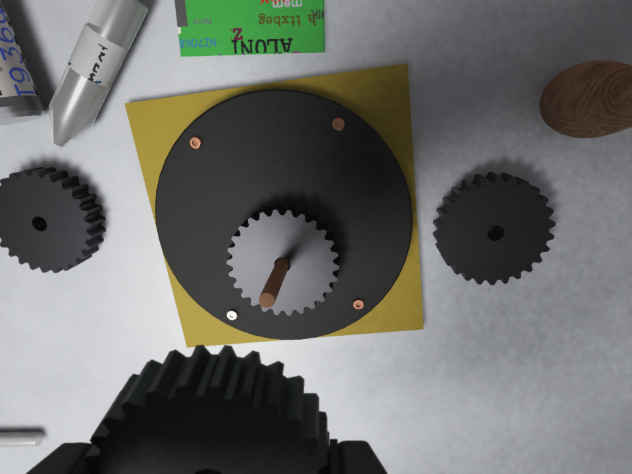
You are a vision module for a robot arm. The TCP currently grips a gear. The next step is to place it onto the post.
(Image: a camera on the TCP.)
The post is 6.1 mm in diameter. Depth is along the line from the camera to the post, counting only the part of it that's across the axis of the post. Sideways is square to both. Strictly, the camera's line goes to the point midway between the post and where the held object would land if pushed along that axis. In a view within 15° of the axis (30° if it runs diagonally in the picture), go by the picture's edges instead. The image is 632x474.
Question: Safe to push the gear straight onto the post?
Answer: Not yet. Swing the gear's back end 5 deg left and 2 deg towards the camera, pivoting on its leading end. Shift the gear 3.0 mm left and 6.6 mm towards the camera. Then slide it straight on.

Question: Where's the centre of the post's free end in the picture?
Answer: (266, 300)

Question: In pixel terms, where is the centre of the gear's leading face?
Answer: (222, 433)

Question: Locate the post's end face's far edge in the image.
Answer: (263, 307)

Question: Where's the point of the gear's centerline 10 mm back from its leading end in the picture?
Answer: (212, 470)

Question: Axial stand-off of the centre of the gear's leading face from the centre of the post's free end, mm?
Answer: 57.4 mm

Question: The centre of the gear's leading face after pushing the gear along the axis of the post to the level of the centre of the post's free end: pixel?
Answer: (268, 318)
